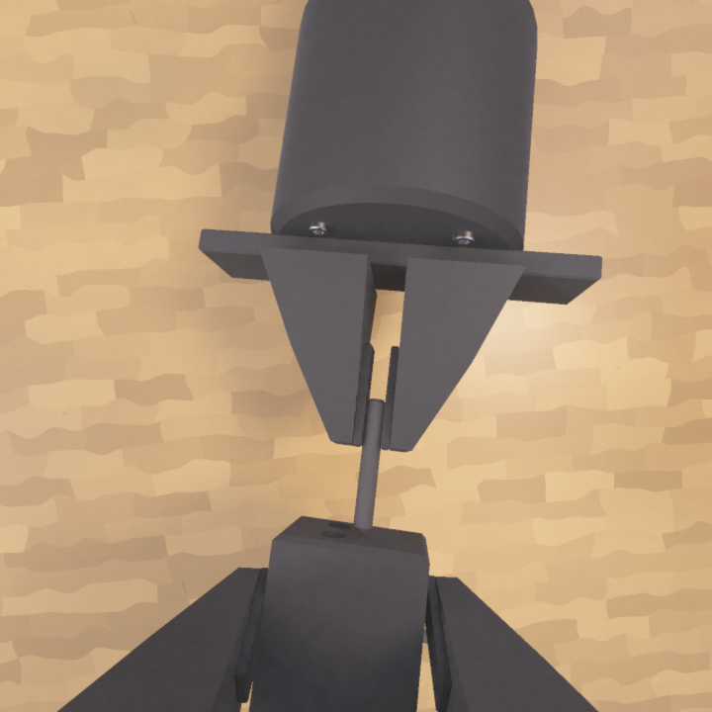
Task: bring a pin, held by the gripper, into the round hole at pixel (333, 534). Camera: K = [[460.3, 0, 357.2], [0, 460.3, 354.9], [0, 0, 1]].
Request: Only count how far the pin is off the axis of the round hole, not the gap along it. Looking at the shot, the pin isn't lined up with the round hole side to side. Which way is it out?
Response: Right
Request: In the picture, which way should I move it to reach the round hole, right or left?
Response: left
